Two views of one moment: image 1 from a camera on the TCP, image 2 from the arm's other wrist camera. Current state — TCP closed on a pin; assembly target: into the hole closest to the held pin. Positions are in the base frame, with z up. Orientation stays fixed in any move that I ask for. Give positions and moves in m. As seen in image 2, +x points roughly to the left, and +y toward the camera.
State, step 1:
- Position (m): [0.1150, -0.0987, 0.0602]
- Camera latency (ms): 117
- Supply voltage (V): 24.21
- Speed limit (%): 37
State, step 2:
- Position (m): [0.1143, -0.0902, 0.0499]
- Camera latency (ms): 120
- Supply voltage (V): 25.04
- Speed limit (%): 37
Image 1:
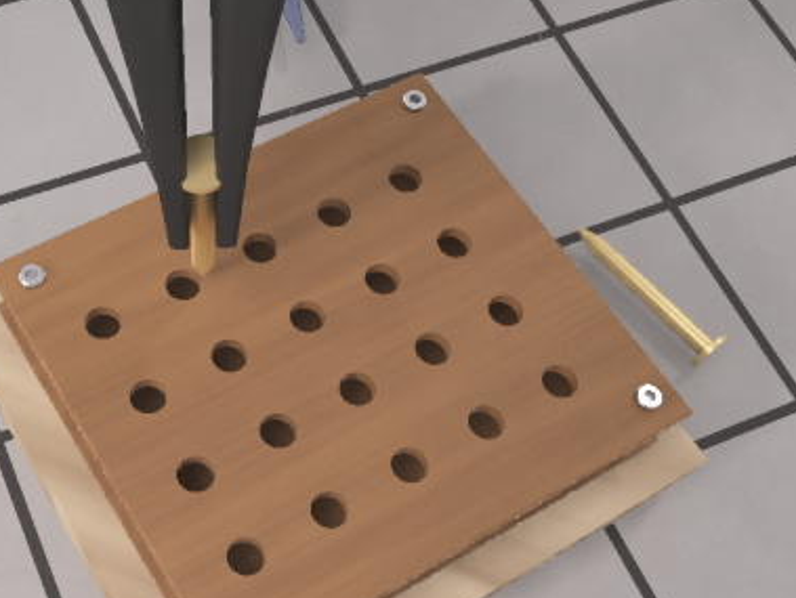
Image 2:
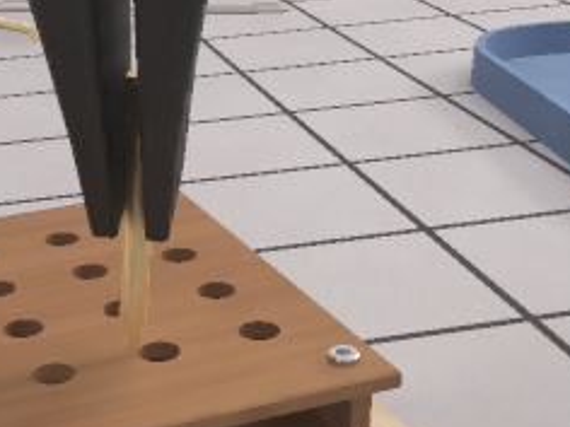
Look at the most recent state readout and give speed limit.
37%

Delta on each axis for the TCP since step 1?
[-0.0007, 0.0085, -0.0103]
